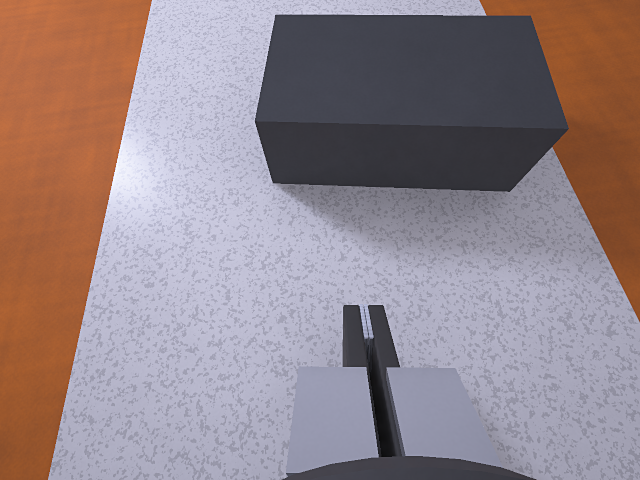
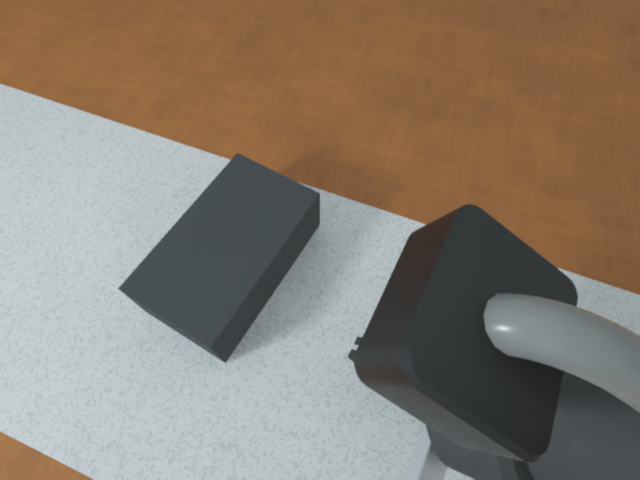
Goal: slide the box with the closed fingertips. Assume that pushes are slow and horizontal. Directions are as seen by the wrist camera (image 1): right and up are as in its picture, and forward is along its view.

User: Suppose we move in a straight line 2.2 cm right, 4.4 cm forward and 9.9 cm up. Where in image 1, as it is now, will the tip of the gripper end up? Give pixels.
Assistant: [397, 88]

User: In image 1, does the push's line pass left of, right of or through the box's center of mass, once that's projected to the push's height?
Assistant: Through it

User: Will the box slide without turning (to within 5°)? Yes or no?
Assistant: Yes

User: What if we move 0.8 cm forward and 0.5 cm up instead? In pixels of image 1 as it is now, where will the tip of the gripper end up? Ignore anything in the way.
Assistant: [359, 312]

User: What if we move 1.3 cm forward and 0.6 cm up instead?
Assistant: [357, 305]

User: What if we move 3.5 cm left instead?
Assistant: [253, 333]
